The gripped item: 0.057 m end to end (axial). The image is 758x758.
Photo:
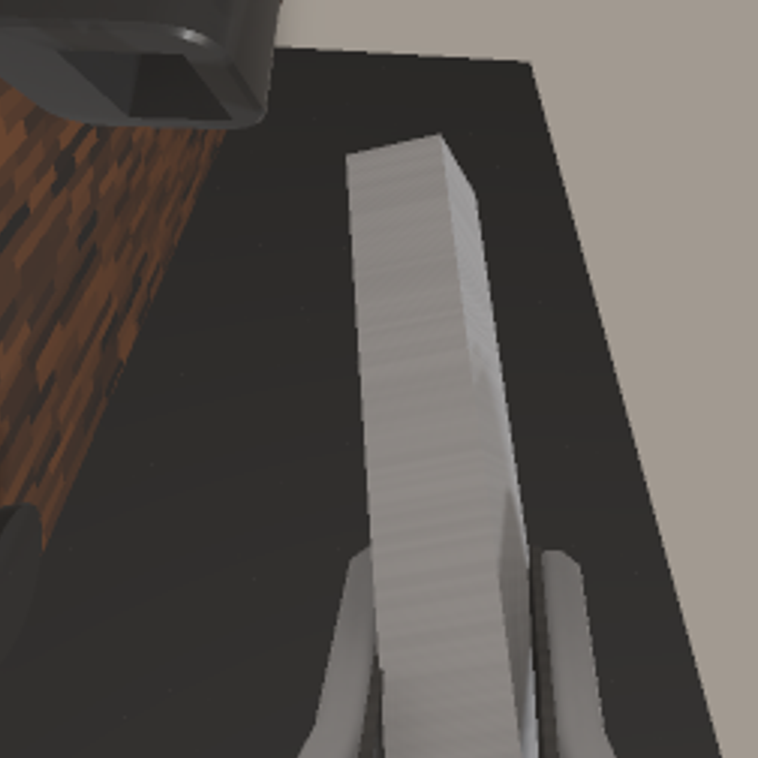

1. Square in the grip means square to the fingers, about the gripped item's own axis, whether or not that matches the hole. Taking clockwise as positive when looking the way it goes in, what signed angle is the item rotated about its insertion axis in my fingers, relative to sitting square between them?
-13°
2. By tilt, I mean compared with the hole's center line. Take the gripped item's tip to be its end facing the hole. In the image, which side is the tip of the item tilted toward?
Left
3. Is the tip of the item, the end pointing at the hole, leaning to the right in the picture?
No
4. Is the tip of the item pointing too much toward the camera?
No
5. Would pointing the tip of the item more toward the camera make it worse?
No
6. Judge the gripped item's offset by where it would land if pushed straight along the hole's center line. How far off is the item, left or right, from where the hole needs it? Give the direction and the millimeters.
28.8 mm right
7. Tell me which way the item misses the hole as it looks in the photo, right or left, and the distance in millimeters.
Right, 28.8 millimeters
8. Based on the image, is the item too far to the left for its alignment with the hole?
No
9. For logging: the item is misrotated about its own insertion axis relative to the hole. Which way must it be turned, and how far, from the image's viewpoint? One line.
clockwise 12 degrees
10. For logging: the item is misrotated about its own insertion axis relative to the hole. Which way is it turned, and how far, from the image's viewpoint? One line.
counterclockwise 12 degrees
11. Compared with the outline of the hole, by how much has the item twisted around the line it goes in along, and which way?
Anticlockwise, 12°.
